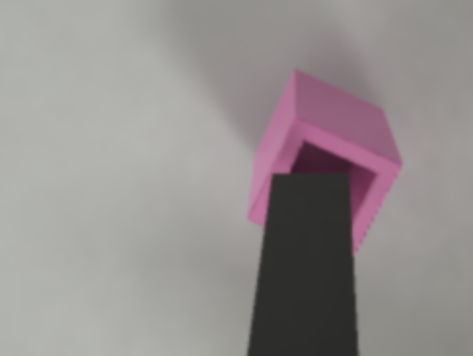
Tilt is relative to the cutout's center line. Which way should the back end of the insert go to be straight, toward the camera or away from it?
Toward the camera, by 4°.
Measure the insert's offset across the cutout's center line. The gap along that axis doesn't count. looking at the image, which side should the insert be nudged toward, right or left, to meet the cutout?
right
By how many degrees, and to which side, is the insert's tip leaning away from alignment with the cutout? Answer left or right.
2 degrees, right
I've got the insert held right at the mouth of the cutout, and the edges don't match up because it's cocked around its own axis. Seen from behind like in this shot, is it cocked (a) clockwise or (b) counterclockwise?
b
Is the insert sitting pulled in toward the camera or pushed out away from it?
Pulled in toward the camera, 1.9 mm.
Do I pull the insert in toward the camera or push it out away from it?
Push it out away from the camera, 1.9 mm.
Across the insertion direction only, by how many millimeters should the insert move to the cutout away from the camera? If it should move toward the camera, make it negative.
+1.9 mm
